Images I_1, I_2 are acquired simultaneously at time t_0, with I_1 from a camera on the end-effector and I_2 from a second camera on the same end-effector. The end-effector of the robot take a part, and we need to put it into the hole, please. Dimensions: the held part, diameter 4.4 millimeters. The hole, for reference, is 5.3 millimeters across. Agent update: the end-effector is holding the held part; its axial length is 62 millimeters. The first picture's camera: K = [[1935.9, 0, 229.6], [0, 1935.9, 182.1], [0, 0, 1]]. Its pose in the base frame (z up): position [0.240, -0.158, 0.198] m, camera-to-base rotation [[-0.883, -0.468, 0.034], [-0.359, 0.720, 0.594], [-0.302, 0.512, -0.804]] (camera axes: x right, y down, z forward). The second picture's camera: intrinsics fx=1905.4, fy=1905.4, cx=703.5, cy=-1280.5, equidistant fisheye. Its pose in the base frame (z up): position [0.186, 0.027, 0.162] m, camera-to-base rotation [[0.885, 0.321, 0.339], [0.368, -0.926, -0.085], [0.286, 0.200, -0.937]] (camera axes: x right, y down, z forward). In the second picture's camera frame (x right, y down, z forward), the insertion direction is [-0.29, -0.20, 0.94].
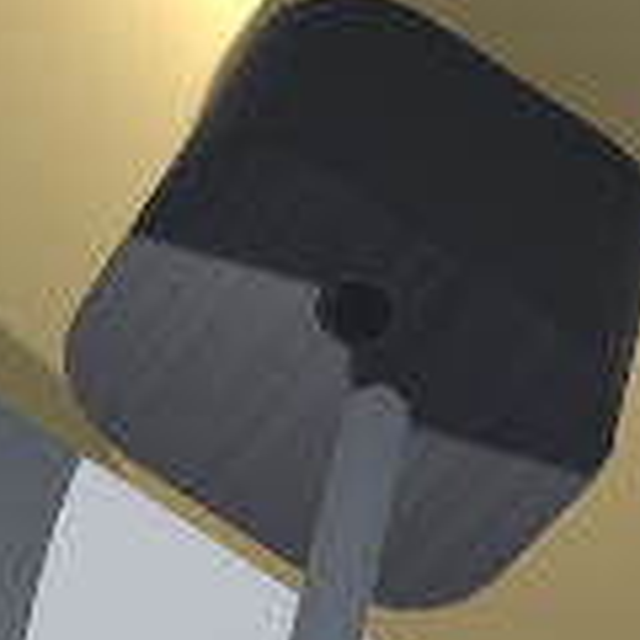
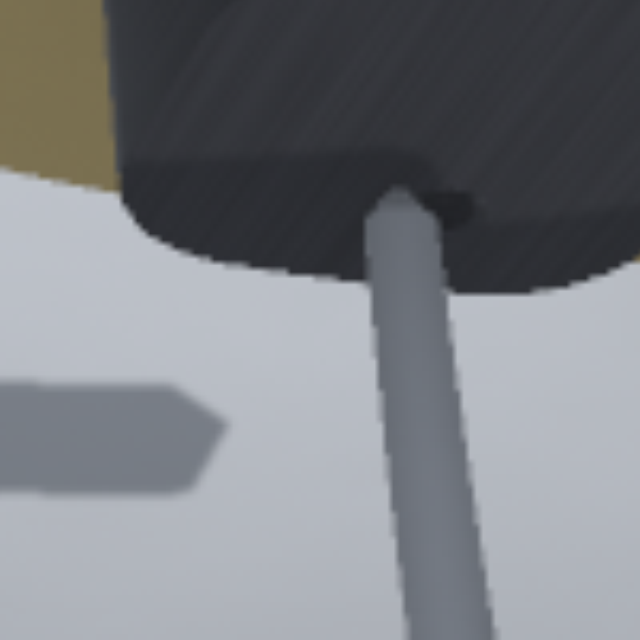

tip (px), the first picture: (382, 388)
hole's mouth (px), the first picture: (358, 315)
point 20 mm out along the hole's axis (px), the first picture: (278, 496)
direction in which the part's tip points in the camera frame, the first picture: [0.20, -0.52, 0.83]
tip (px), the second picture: (397, 191)
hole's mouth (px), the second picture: (438, 216)
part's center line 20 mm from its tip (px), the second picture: (428, 463)
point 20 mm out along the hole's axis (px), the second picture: (509, 473)
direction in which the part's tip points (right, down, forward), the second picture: [-0.19, -0.21, 0.96]
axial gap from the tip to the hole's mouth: 1.1 mm
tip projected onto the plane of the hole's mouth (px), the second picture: (394, 178)
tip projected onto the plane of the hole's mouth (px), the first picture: (386, 380)

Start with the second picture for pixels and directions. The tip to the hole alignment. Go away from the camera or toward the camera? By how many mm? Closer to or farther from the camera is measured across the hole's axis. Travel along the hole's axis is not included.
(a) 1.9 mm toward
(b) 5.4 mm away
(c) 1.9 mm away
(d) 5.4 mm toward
b

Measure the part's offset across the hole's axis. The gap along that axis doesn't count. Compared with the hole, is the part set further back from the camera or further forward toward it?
Further forward

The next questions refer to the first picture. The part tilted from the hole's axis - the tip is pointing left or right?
left

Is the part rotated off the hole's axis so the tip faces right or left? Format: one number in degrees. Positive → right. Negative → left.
-5.5
